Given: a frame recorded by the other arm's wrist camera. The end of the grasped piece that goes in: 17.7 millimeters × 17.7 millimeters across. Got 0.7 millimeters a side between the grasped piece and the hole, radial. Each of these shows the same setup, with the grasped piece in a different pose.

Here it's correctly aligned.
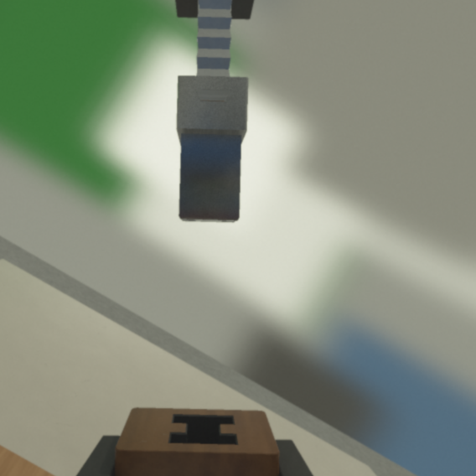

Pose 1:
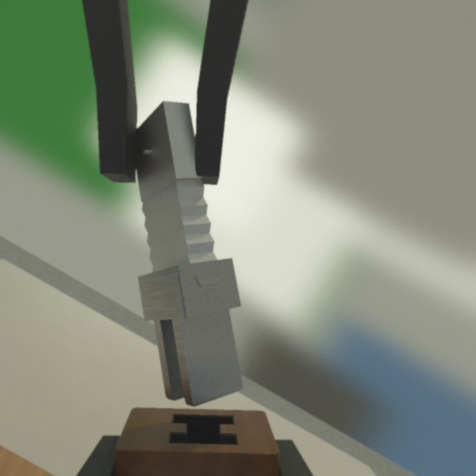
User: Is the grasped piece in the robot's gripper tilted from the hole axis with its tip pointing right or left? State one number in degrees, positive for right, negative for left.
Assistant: 11
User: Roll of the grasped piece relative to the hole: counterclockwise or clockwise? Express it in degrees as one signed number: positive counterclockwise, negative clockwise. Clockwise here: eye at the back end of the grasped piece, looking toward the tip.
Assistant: 31
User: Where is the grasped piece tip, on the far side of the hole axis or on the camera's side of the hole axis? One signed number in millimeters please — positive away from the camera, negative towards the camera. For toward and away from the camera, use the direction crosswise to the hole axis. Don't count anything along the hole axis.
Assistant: 0
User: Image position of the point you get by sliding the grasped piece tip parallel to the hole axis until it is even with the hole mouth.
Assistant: (203, 428)
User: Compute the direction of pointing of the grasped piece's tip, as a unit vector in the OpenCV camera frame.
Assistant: [0.17, 0.98, -0.13]

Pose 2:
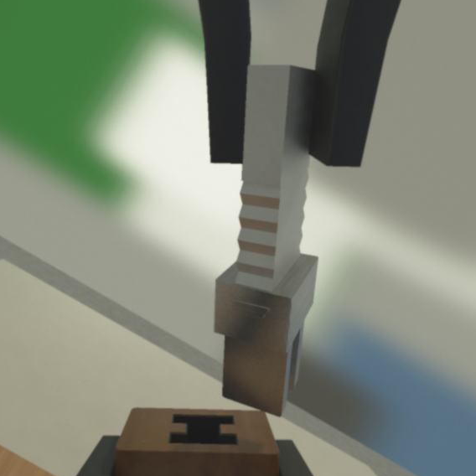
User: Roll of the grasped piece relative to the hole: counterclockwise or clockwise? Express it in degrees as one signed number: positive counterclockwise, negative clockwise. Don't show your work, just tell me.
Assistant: -26
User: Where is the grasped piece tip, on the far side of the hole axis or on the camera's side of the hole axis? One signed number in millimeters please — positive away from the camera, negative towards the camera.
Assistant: -3
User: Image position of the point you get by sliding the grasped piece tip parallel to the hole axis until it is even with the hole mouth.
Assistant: (259, 435)
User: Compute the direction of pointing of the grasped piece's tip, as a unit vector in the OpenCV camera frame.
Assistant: [-0.02, 0.95, 0.32]

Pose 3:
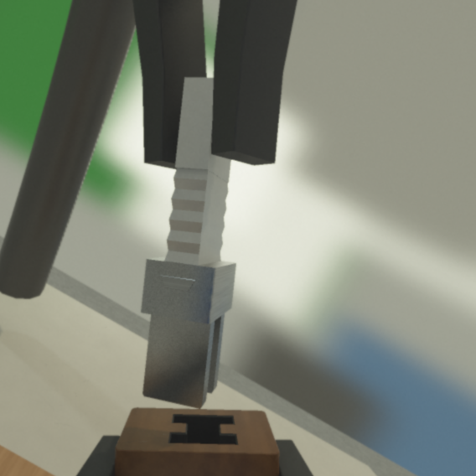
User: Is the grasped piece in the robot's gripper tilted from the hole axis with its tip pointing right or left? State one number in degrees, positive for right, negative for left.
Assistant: -5
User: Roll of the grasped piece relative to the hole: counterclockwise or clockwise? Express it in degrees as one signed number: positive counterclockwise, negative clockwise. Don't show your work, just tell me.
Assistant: -16
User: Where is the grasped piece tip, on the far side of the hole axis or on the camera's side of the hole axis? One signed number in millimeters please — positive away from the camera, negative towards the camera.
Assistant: -4
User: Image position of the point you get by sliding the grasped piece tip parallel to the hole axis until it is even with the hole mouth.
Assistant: (180, 433)
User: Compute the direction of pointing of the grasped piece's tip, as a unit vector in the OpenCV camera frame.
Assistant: [-0.11, 0.99, 0.00]

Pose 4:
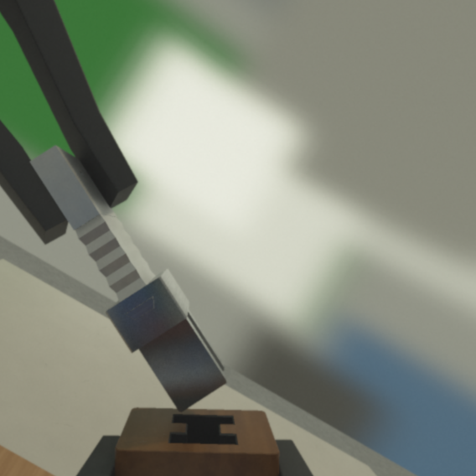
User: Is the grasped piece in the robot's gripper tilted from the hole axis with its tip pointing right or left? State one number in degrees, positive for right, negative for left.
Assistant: 34
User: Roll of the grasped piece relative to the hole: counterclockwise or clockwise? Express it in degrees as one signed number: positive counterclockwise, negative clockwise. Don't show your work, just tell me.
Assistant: 0
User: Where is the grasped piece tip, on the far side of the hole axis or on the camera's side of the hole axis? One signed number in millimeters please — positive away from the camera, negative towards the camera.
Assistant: 10
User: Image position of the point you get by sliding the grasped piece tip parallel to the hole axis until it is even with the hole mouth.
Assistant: (203, 414)
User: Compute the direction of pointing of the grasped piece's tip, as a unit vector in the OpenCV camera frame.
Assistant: [0.54, 0.84, 0.00]

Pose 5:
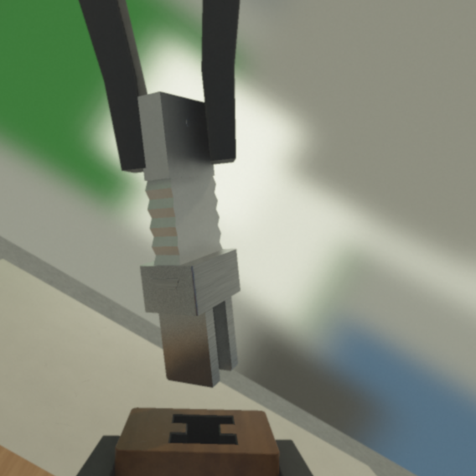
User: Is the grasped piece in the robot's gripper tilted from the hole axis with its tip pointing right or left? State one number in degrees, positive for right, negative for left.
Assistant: 7
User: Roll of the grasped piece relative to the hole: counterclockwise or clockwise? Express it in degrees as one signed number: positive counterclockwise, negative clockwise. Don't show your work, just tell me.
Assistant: -31
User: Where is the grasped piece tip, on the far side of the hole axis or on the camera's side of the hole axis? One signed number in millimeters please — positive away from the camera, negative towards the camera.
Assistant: 12
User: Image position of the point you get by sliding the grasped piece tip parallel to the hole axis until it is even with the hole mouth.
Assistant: (202, 412)
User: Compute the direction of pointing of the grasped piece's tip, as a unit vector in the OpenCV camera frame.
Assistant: [0.10, 0.99, 0.10]
